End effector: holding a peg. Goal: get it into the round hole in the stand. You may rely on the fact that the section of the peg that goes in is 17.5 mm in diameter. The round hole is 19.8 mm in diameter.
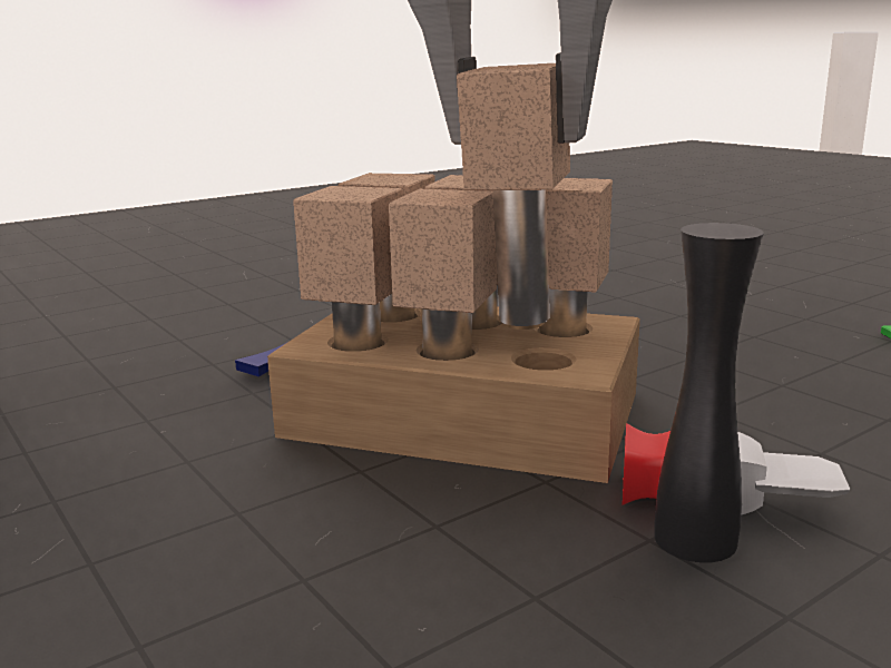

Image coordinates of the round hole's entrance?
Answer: [543, 358]
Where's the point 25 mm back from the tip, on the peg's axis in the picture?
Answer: [521, 253]
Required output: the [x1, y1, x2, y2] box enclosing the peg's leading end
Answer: [505, 316, 544, 329]
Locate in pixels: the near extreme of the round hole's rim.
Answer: [543, 368]
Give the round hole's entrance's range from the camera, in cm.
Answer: 29.5 cm
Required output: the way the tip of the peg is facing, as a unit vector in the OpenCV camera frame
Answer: [0.07, 0.93, 0.35]
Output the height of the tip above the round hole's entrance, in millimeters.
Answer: 11.0
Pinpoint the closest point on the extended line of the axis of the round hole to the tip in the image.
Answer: [544, 328]
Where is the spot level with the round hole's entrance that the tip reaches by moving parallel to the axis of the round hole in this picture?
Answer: [524, 352]
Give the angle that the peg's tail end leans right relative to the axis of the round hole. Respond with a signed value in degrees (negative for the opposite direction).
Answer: -3
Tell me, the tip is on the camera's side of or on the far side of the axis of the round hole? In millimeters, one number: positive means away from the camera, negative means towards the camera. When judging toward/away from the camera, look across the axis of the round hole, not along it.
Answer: 5.8
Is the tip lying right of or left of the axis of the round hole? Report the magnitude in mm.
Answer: 6.7 mm left
